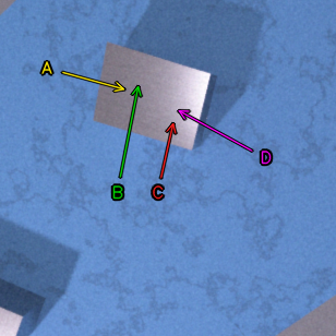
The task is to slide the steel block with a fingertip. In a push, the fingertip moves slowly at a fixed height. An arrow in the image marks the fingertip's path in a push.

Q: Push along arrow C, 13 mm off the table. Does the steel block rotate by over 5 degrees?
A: Yes

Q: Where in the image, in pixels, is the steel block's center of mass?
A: [156, 97]

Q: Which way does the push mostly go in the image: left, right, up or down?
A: up

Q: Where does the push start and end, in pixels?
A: From [161, 177] to [173, 123]
